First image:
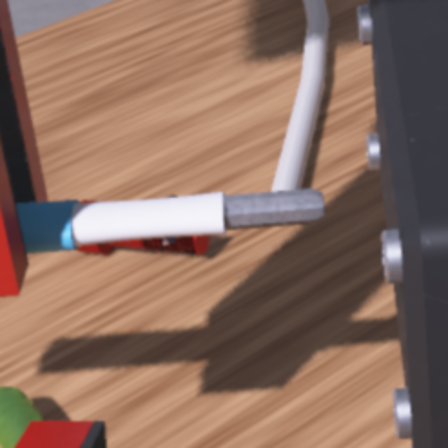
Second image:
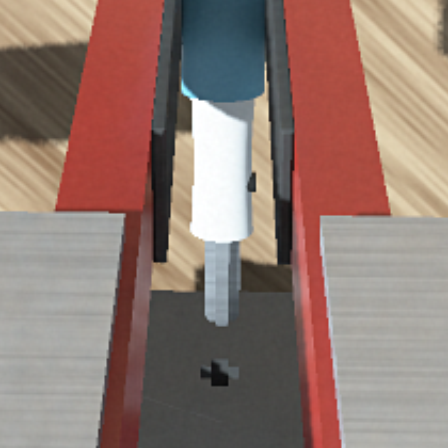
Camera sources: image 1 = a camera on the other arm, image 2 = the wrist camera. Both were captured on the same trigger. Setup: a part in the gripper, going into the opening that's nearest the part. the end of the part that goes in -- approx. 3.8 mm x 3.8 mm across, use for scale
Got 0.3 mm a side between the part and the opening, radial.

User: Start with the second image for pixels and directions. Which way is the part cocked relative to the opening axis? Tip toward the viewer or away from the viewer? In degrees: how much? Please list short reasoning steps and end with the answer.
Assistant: Tip at (221,318)
30 mm back along its center line: (223,79)
If it were straight, that would be at (223,79)
The difference has a component of 0.1 px toward the viewer
At about 4.78 px/mm, that's 0.1 / 4.78 = 0.0 mm
Its rear end leans asin(0.0 / 30) = 0° that way
=> 0°
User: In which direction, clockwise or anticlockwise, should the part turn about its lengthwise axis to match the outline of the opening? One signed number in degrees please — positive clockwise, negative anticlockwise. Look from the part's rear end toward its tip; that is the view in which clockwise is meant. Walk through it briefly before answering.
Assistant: Across its tip, its midline runs from (209,318) to (234,318)
Matched to the opening, that would run from (209,318) to (234,318)
So it's rolled about 0°
=> 0
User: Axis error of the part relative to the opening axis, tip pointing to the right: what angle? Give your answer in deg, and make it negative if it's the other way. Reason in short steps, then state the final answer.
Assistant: Tip at (221,318)
30 mm back along its center line: (223,79)
If it were straight, that would be at (223,79)
The difference has a component of 0.1 px to the right
At about 9.63 px/mm, that's 0.1 / 9.63 = 0.0 mm
Its rear end leans asin(0.0 / 30) = 0° that way
=> 0
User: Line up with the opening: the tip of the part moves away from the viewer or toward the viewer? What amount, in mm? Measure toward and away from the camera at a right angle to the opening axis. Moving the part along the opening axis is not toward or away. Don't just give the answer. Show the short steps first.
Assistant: The second image: tip at (221,318), opening at (219,372)
The first image: tip at (323,205), opening at (389,202)
Let g be the gap along the axis, d the offset away from the second image's camera, and s the offset to the right in the second image
s ≈ 0.2 mm
In the second image it looks 5.6 mm out along the axis: 0.76 g + 0.65 d = 5.6
In the first image it looks -0.2 mm across the axis (down is positive): 0.89 d - 0.46 s = -0.2
Solving: g = 7.5 mm, d = -0.1 mm
=> away, 0.1 mm
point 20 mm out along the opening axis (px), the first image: (217,215)
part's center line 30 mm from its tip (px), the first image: (65,225)
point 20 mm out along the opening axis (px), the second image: (220,222)
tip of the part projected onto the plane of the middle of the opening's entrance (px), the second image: (221,373)
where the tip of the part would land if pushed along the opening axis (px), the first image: (389,200)
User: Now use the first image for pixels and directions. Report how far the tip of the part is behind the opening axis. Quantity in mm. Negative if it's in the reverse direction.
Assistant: +0.1
